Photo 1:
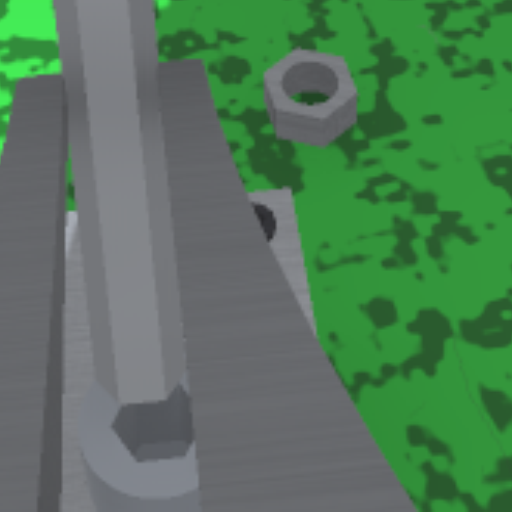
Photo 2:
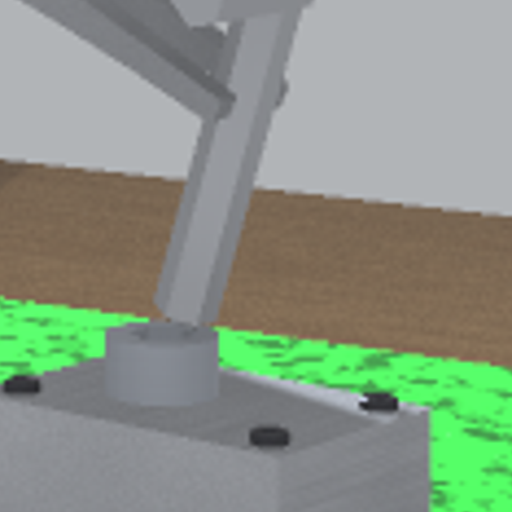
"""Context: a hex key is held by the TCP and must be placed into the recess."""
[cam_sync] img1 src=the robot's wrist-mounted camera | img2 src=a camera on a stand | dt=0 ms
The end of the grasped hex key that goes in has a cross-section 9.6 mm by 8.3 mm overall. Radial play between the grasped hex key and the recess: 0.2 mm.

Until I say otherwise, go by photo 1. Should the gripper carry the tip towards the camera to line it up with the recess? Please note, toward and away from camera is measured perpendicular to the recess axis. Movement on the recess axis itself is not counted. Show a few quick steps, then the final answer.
Photo 1: tip at (141, 379), recess at (157, 421)
Photo 2: tip at (183, 314), recess at (161, 333)
Let g be the gap along the axis, d the offset away from photo 1's camera, and s the offset to the right in photo 1
s ≈ -1.2 mm
In photo 1 it looks 4.2 mm out along the axis: 0.51 g + 0.86 d + 0.01 s = 4.2
In photo 2 it looks 2.7 mm out along the axis: 0.98 g - 0.12 d - 0.17 s = 2.7
Solving: g = 2.9 mm, d = 3.2 mm
Final answer: yes
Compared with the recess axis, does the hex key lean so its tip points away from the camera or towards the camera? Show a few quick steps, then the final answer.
If it were straight, the hex key would be seen about 32° from end-on
It's seen about 51° from end-on
Its top leans 51 - 32 = 19° away from the camera, so its tip points towards the camera
Final answer: towards
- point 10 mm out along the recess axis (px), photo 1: (151, 366)
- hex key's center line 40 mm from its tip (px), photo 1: (107, 42)
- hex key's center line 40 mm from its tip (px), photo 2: (252, 65)
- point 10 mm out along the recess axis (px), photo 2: (161, 265)
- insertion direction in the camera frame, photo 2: [0.00, 1.00, 0.00]
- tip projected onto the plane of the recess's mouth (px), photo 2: (183, 335)
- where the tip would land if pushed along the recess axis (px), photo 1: (143, 395)
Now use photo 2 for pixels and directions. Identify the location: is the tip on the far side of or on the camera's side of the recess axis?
camera's side
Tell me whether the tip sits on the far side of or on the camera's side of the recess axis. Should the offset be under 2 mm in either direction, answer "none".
none
